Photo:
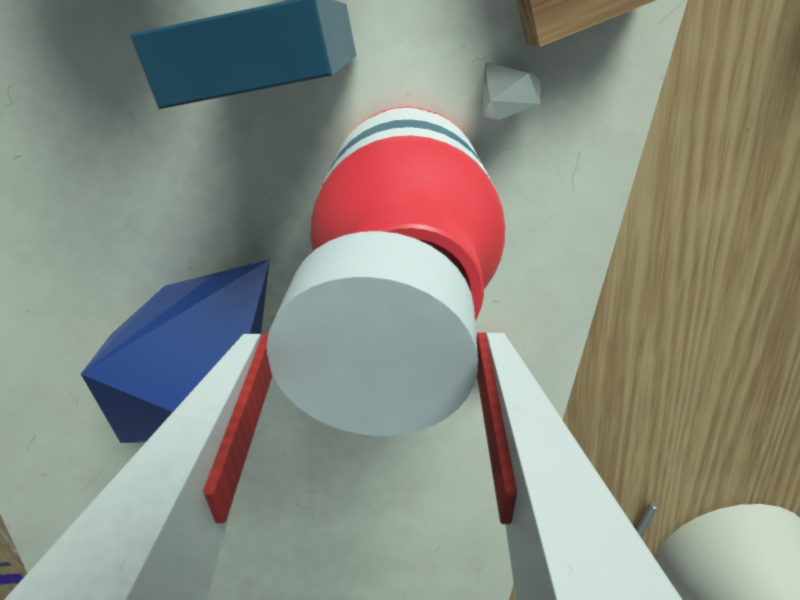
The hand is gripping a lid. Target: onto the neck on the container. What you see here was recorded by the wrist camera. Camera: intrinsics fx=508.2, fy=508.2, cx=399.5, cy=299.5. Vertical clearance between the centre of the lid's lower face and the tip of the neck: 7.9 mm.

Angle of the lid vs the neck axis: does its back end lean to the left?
Yes
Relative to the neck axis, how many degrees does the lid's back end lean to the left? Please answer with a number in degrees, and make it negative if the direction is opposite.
+4
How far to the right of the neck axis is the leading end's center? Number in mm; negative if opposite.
-6
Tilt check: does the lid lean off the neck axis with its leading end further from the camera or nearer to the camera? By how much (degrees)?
Nearer, 6°
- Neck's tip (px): [409, 296]
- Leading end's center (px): [380, 313]
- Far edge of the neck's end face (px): [406, 355]
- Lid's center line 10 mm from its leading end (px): [375, 343]
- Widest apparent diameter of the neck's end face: 144 px
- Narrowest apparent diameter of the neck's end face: 126 px
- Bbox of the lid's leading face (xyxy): [289, 230, 473, 380]
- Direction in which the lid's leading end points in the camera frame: [0.07, -0.57, 0.81]
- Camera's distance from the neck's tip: 11.6 cm
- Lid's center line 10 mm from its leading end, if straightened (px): [378, 339]
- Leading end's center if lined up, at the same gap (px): [409, 313]
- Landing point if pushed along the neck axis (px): [381, 296]
